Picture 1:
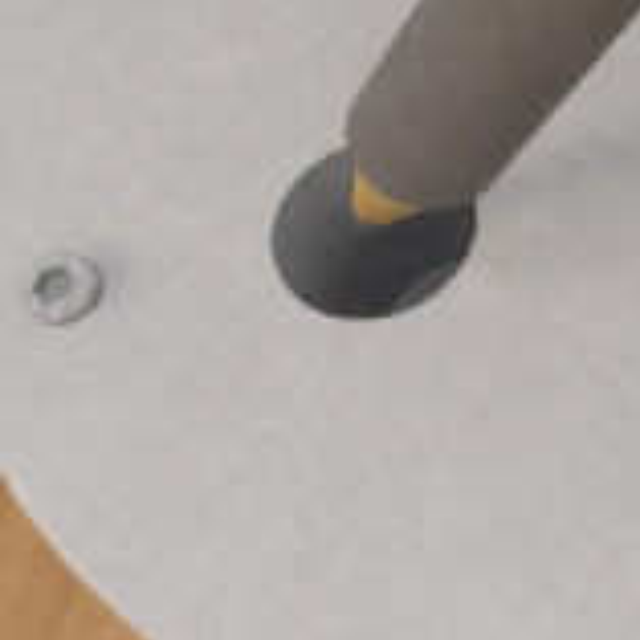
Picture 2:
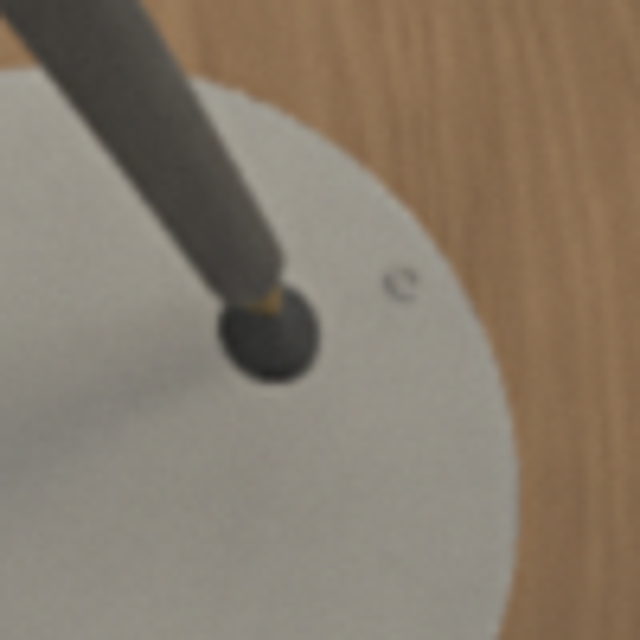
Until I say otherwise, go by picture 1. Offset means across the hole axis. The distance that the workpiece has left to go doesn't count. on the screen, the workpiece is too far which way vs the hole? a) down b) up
a

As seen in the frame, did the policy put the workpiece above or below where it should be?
Below

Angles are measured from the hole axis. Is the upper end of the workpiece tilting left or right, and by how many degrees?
Right, 30 degrees

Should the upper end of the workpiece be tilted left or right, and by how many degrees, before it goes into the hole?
Left, 30 degrees

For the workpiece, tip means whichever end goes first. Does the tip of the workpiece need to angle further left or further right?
Further right
